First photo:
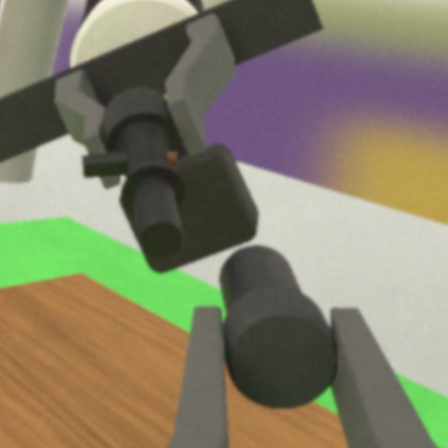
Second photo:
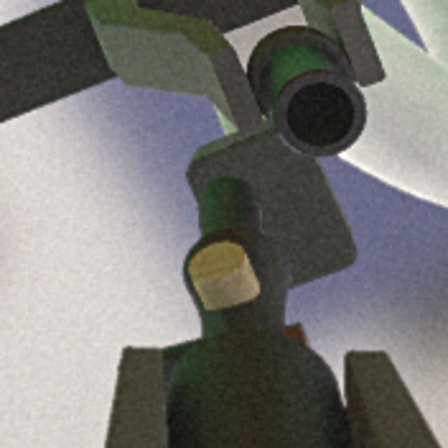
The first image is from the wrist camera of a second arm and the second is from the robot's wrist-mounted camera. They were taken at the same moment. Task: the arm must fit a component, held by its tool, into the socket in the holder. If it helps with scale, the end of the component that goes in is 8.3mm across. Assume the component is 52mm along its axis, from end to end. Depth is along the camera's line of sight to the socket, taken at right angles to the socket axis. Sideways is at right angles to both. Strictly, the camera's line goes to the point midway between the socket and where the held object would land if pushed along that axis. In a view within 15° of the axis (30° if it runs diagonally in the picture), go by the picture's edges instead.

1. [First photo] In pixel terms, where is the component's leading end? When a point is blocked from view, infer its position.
(161, 240)
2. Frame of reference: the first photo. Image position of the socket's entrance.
(255, 278)
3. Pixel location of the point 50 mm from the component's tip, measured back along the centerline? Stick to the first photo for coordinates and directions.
(139, 122)
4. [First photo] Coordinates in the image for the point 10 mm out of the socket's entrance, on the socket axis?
(247, 252)
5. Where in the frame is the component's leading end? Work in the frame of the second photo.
(227, 201)
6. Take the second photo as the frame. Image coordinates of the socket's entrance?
(320, 114)
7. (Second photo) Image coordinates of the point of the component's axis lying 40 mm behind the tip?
(255, 426)
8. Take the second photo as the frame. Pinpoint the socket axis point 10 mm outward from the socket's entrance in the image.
(333, 137)
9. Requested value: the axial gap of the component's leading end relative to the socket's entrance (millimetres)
5.0 mm
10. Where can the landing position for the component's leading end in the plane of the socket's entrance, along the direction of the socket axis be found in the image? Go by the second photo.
(224, 188)
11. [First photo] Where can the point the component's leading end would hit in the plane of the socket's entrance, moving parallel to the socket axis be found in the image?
(161, 252)
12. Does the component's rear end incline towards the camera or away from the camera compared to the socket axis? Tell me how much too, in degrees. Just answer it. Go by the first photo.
towards, 11 degrees
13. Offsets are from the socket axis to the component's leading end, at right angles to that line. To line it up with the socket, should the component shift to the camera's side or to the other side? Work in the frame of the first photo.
the other side
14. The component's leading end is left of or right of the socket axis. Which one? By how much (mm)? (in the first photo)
left, 15.2 mm
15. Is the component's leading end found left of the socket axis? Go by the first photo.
yes
